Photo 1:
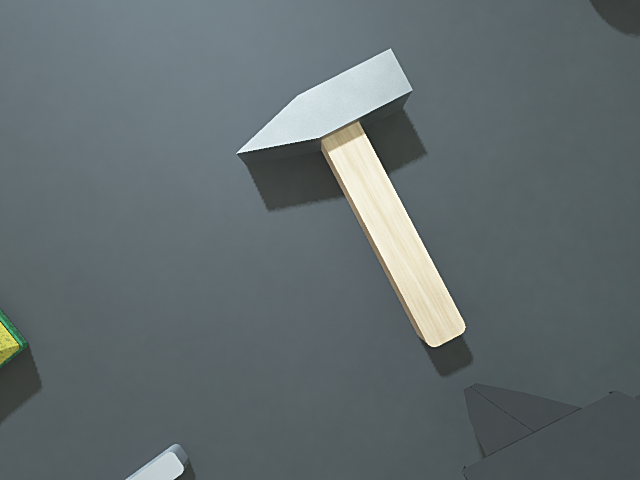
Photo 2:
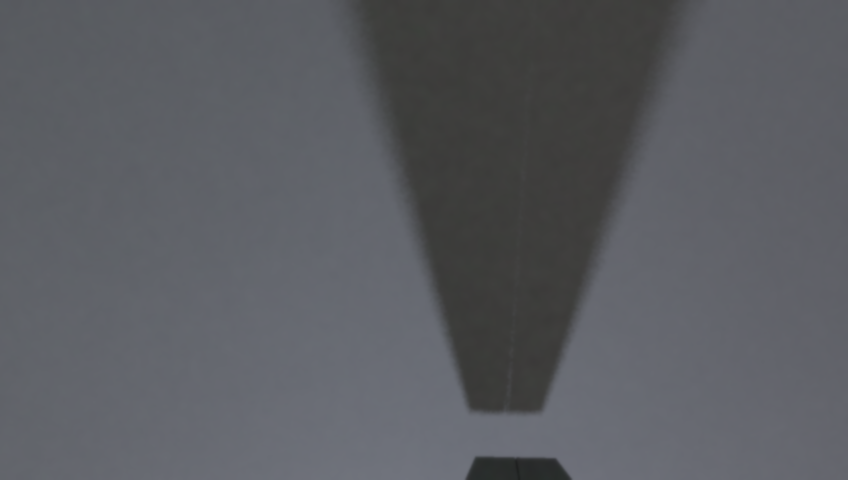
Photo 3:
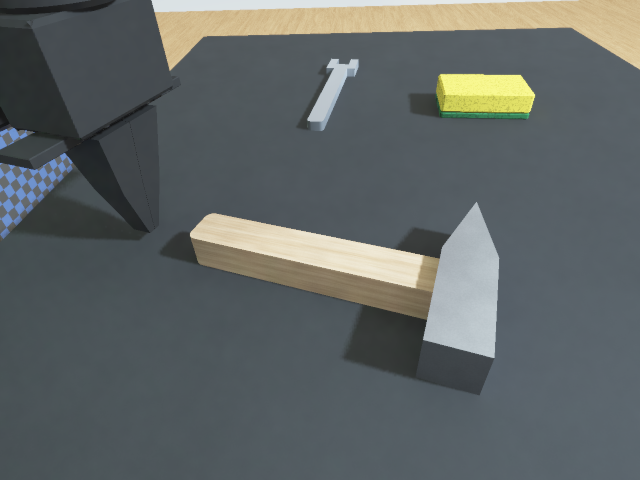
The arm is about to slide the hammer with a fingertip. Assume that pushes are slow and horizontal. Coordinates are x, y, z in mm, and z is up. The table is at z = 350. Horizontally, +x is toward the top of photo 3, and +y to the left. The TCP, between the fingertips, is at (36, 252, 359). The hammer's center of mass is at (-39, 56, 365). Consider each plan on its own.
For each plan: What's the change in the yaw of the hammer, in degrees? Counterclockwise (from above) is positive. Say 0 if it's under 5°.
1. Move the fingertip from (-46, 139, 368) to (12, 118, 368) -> -28
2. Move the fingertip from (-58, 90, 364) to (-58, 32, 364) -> 37
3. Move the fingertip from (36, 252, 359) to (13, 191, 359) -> 0
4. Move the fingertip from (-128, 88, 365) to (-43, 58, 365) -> 0
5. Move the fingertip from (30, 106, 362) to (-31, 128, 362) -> 30
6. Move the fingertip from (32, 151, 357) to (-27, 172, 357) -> 26
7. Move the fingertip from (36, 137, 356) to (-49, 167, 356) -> 37
